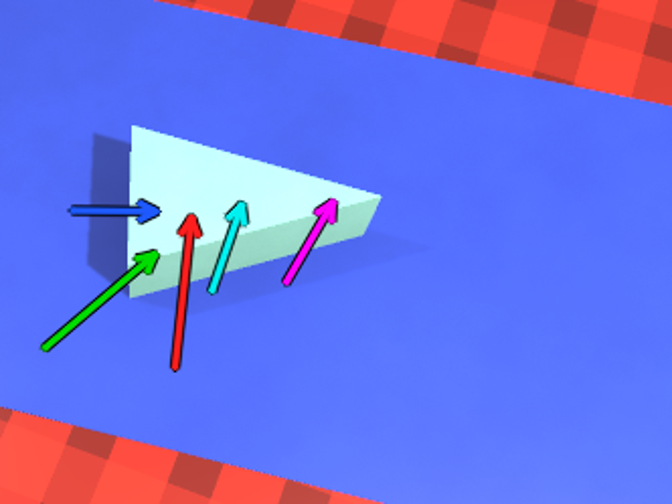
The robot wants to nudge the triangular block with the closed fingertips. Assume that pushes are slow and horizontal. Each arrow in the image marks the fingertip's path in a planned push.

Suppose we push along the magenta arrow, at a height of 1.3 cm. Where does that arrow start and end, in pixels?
From (286, 282) to (332, 202)

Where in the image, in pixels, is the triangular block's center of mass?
(211, 214)

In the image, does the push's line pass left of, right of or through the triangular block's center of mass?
Right of it

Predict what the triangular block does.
It slides, and turns counterclockwise by about 25° (seen from above).
